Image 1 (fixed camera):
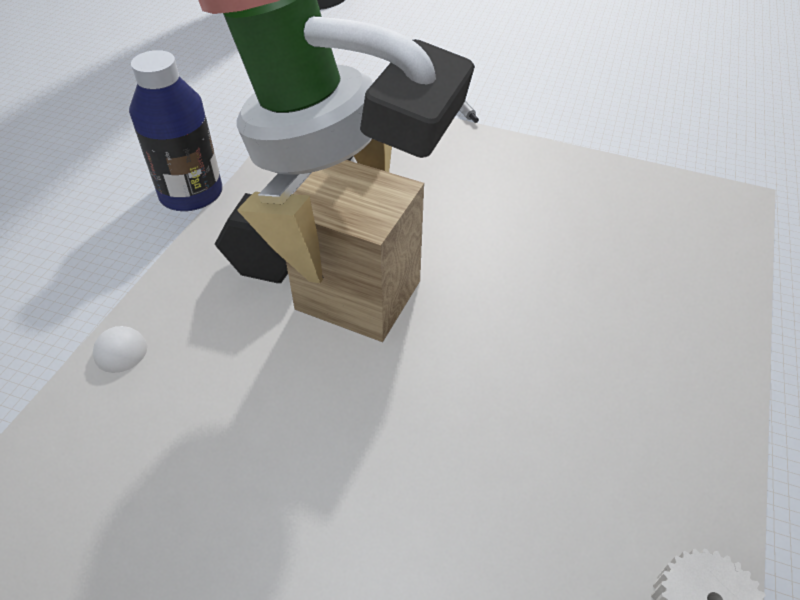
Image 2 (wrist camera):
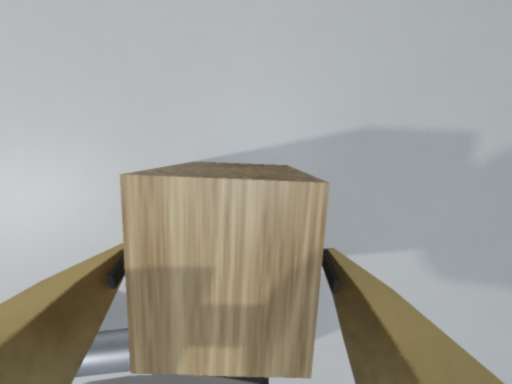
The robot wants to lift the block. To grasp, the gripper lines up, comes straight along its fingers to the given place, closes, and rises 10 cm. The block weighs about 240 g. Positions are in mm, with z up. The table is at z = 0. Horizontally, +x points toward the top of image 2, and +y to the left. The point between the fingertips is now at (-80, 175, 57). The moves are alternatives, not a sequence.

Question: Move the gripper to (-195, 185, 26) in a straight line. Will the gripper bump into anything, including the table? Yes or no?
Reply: Yes

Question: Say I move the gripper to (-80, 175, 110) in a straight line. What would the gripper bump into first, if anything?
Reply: Nothing

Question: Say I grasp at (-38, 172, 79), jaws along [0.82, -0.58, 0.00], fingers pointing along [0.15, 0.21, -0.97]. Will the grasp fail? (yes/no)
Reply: yes

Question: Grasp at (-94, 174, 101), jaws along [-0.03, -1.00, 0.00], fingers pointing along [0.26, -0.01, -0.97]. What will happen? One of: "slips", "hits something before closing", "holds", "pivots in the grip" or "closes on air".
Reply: closes on air

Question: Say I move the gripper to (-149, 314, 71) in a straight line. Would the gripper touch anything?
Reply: Yes.

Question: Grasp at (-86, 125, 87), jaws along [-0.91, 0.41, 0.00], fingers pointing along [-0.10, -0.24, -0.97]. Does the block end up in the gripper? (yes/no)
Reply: no

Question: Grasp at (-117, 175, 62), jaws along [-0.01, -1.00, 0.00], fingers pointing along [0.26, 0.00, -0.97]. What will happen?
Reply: The fingers miss it, and close on air.

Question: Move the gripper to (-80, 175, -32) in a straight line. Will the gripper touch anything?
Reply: Yes

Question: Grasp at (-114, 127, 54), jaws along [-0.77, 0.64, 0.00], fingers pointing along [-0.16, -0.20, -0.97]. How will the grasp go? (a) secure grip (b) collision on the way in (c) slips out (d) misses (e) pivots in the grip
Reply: b

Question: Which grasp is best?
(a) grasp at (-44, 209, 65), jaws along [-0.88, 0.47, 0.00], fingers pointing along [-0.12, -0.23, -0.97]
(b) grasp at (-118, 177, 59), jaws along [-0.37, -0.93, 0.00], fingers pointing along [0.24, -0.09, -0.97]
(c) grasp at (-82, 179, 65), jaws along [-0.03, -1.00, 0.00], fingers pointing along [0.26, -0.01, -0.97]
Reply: (c)
